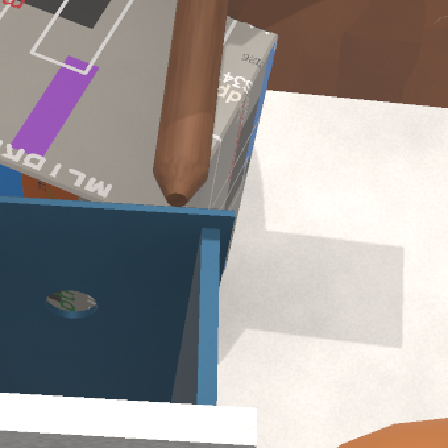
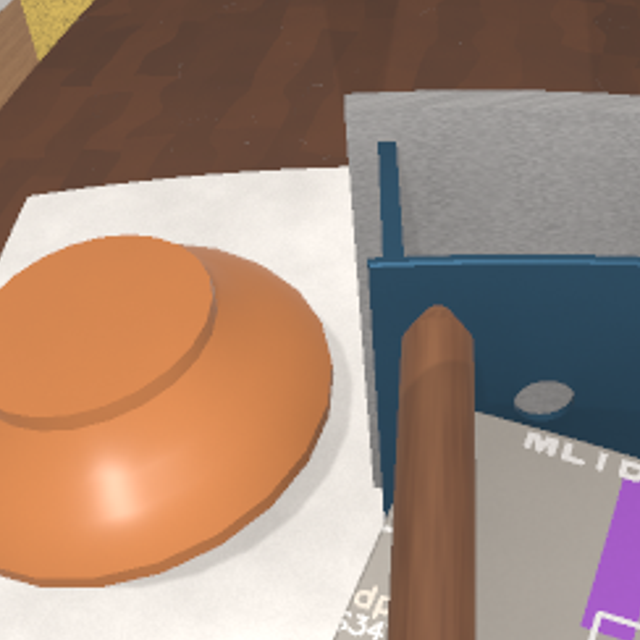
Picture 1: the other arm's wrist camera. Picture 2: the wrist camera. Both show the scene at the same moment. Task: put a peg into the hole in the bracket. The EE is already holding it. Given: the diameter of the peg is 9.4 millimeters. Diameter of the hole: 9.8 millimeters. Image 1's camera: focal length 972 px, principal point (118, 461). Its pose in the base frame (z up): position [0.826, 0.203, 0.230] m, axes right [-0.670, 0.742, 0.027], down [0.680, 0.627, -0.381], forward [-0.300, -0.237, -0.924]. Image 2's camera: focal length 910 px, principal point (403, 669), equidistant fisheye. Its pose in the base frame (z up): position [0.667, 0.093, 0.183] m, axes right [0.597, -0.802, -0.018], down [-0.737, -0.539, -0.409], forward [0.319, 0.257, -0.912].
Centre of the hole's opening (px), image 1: (71, 297)
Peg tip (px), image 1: (176, 200)
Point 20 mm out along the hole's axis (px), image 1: (79, 209)
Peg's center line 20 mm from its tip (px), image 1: (189, 107)
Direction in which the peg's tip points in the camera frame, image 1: [-0.13, 0.91, -0.38]
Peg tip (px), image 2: (438, 314)
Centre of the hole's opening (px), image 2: (544, 401)
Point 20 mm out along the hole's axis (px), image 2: (561, 503)
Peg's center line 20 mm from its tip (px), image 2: (436, 428)
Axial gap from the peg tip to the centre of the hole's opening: 4.9 mm
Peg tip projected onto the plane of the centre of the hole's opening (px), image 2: (435, 290)
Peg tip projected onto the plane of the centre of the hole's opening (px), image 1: (176, 224)
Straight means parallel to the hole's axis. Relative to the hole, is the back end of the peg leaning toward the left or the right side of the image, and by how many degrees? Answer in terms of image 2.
Toward the left side, 4 degrees
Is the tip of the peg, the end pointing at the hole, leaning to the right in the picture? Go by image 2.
Yes
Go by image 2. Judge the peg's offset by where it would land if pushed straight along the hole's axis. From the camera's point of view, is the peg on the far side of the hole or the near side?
The near side
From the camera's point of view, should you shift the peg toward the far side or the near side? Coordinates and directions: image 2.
The far side
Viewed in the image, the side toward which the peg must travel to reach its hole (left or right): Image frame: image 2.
Right
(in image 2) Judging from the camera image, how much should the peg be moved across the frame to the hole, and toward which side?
13.6 mm toward the right
